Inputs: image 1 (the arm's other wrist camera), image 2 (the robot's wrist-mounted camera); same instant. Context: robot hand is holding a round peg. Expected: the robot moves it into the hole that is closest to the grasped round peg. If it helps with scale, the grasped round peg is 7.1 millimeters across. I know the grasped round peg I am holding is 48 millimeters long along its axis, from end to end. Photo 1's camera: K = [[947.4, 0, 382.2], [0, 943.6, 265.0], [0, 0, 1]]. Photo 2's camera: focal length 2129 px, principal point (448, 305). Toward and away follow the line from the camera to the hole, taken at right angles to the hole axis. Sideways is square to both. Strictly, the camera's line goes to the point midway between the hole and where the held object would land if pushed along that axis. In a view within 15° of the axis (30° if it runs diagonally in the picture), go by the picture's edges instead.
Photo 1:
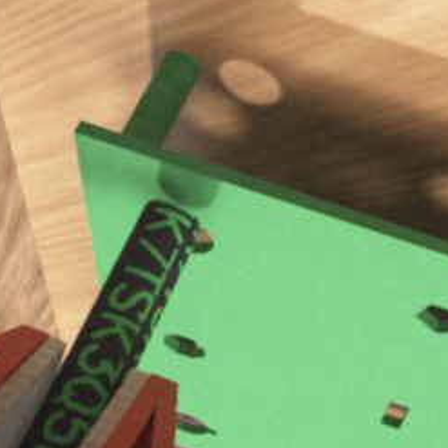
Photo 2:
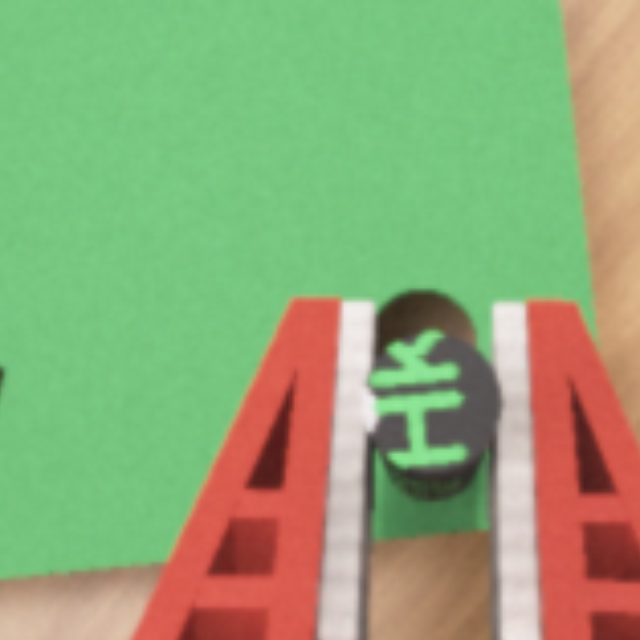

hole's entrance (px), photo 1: (182, 234)
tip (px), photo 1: (172, 218)
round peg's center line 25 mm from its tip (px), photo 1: (79, 406)
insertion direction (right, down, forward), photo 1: [0.26, -0.80, 0.53]
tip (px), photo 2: (431, 453)
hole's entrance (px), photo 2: (422, 343)
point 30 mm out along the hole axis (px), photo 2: (419, 293)
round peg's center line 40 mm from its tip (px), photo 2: (432, 413)
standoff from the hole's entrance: 3.3 mm
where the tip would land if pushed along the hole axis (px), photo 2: (431, 455)
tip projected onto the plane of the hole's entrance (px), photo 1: (183, 197)
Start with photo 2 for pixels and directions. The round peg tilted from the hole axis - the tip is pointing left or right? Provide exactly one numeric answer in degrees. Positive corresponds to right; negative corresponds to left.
-0.2
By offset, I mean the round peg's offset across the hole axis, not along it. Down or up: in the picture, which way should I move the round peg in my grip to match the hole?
up
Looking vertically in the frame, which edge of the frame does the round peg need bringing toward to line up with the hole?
The top edge
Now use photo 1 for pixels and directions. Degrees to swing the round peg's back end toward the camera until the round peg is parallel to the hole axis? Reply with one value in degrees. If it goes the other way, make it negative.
0.3
